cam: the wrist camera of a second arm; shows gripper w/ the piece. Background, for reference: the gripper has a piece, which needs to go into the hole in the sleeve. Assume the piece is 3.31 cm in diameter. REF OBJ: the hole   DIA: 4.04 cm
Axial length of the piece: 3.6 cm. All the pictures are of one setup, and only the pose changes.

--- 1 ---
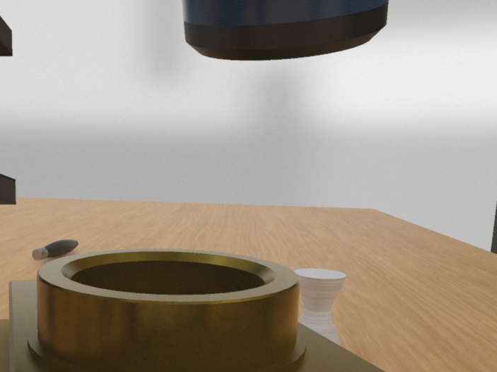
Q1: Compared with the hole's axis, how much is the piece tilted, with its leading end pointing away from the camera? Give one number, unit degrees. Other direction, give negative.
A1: 21
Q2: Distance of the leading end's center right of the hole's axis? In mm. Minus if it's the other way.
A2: 19.7
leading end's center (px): [282, 41]
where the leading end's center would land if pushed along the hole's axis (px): [268, 285]

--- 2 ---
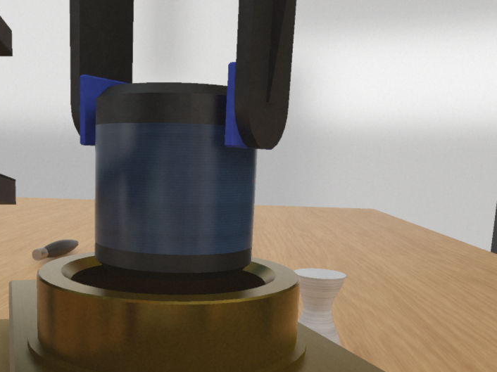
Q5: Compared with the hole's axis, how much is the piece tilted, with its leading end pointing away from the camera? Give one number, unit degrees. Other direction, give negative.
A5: 0
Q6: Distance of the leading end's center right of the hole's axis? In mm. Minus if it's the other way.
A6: 0.9
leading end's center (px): [172, 265]
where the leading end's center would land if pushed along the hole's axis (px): [172, 266]

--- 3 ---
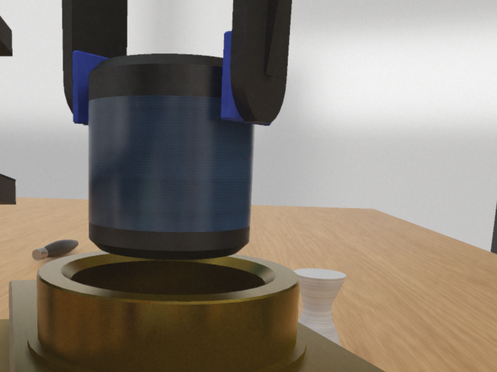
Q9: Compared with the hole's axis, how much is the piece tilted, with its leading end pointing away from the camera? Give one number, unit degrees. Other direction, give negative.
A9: 0
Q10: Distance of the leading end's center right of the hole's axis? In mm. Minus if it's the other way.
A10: 0.0
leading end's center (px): [168, 247]
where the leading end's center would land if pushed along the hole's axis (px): [168, 269]

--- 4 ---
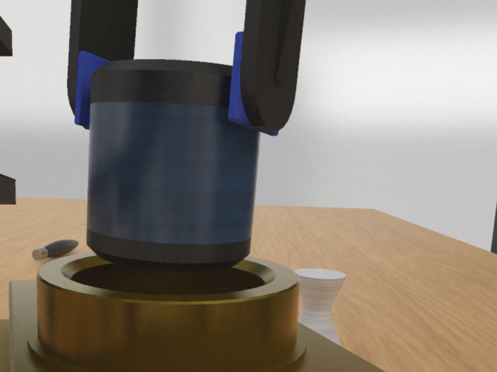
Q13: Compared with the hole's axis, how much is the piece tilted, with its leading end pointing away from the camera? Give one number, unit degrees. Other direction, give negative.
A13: 1
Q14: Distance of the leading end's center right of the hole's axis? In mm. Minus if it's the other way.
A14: -0.2
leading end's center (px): [167, 255]
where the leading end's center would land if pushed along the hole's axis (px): [167, 271]

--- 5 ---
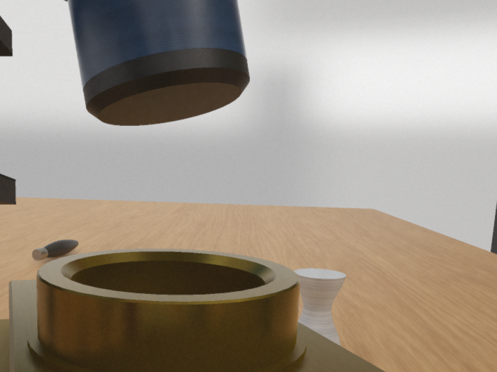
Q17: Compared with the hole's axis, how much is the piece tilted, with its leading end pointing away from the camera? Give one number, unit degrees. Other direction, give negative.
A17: -8
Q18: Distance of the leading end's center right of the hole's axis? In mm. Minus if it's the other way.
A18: -0.5
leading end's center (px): [169, 106]
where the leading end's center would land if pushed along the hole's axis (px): [165, 268]

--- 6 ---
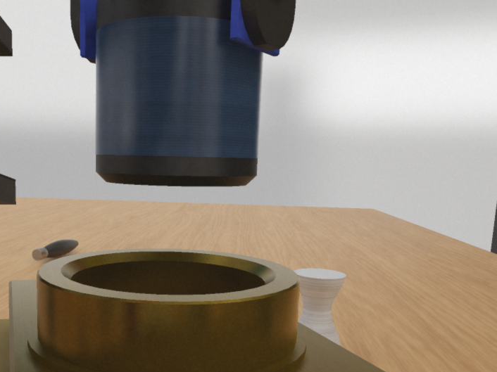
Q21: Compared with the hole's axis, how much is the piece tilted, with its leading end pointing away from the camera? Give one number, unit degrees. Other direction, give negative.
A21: 0
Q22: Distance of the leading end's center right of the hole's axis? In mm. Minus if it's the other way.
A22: 1.2
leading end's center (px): [175, 182]
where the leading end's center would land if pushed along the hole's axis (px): [173, 267]

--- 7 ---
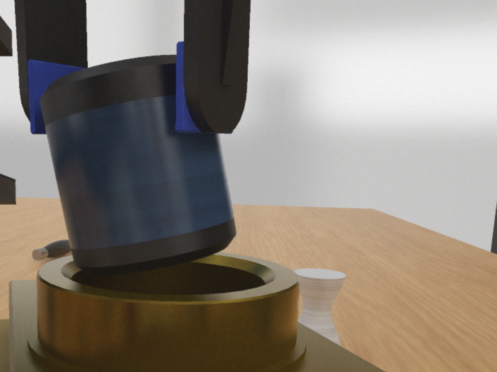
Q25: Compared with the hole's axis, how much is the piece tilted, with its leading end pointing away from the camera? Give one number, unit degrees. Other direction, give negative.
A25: -2
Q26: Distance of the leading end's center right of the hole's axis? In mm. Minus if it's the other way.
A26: -2.4
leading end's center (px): [156, 257]
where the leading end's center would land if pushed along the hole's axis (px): [156, 272]
